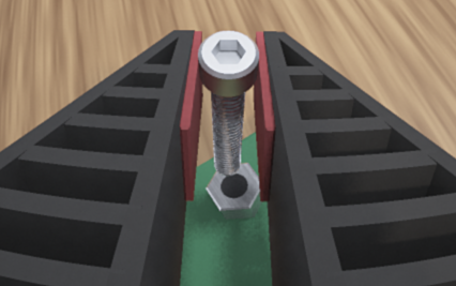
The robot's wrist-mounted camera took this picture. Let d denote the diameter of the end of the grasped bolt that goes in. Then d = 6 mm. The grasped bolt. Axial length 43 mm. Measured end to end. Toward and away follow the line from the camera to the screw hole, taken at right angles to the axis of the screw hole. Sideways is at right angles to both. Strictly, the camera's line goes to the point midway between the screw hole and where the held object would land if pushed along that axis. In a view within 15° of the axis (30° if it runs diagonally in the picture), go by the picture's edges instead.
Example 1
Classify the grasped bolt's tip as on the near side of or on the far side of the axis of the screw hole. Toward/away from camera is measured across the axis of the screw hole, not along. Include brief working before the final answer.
Tip at [227, 164], screw hole at [234, 185]
Gap along the axis ≈ 8.0 mm
Pushed straight in, it lands at [233, 177]
Its miss has a component of 7.7 px to the far side
Scale that way ≈ 3.75 px/mm
Offset = 7.7 / 3.75 = 2.1 mm
=> far side
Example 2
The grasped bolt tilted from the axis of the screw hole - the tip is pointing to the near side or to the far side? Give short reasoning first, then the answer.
Tip at [227, 164]
30 mm back along its center line: [228, 95]
If it were straight, that would be at [197, 96]
The difference has a component of 10.2 px to the near side
At about 4.75 px/mm, that's 10.2 / 4.75 = 2.1 mm
Its rear end leans asin(2.1 / 30) = 4° that way, so its tip points to the far side
=> far side
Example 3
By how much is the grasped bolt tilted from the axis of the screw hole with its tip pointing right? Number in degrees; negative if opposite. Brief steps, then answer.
Tip at [227, 164]
30 mm back along its center line: [228, 95]
If it were straight, that would be at [197, 96]
The difference has a component of 28.4 px right
At about 5.77 px/mm, that's 28.4 / 5.77 = 4.9 mm
Its rear end leans asin(4.9 / 30) = 9° that way, so its tip points left
=> -9
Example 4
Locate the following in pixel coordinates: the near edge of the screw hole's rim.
[239, 197]
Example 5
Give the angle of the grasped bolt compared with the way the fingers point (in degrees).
67
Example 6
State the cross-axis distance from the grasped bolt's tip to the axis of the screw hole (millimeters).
2.1
